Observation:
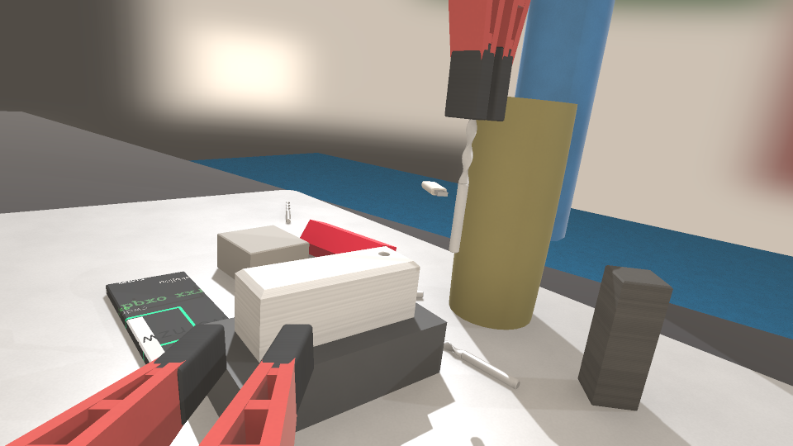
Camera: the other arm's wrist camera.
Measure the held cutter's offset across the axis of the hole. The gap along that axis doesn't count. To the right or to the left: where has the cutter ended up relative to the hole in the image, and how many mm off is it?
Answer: To the right, 26.3 mm

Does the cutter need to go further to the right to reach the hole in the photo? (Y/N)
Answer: N
